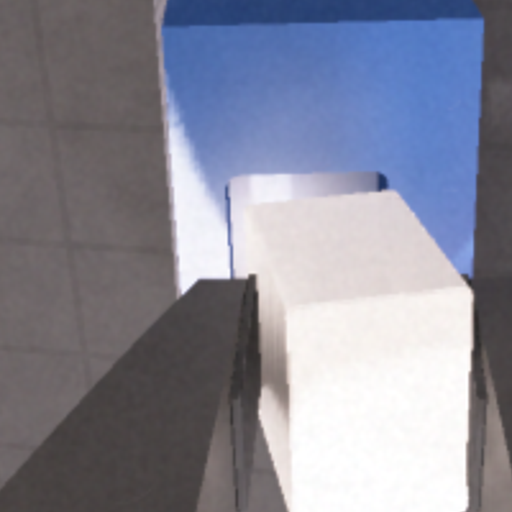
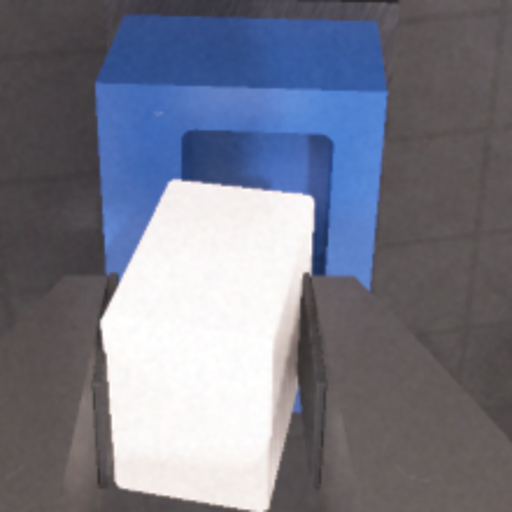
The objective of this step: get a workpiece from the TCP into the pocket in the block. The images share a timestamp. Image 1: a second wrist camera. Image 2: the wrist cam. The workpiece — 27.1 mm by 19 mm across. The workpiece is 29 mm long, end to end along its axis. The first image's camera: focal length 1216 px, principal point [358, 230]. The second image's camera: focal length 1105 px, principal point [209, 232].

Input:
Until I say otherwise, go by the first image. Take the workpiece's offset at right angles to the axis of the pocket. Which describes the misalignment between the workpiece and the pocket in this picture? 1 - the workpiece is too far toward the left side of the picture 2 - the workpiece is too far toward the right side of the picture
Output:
2
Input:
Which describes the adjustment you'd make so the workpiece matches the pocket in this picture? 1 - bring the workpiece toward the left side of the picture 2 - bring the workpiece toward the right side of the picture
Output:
1
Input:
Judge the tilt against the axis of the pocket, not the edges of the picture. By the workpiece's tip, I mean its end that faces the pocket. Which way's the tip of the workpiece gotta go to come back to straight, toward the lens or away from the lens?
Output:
Toward
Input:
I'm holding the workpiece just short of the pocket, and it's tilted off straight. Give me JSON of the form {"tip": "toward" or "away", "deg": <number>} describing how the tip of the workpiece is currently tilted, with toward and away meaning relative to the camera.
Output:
{"tip": "away", "deg": 3}
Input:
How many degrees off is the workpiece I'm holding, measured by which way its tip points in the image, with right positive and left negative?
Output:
-9°
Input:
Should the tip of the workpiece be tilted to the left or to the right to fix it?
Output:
The tip should be tilted to the right.
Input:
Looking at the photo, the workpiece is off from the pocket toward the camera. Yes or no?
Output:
Yes
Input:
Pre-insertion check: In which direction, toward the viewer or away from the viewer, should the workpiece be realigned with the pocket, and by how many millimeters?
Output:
Away from the viewer, 1.6 mm
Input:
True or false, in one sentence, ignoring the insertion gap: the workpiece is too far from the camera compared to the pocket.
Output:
False, it is not too far from the camera.
